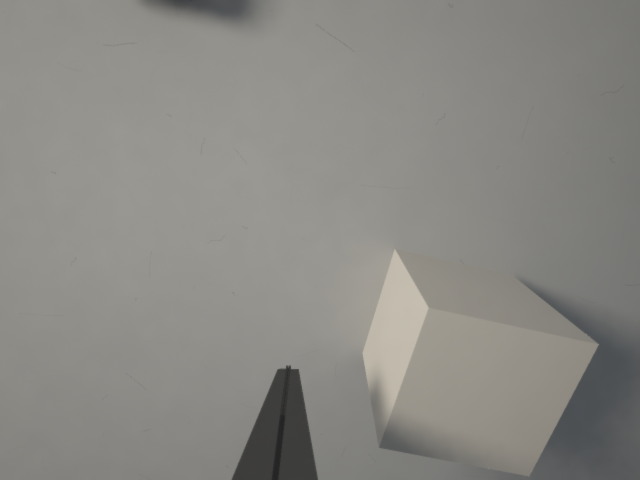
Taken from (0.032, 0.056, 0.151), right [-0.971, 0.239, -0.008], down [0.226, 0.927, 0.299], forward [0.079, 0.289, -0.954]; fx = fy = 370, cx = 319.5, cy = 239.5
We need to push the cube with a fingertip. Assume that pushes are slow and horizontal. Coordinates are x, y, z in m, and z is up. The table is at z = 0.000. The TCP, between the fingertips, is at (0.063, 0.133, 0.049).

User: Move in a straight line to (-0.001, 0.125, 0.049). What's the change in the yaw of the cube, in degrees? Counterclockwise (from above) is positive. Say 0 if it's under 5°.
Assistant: -32
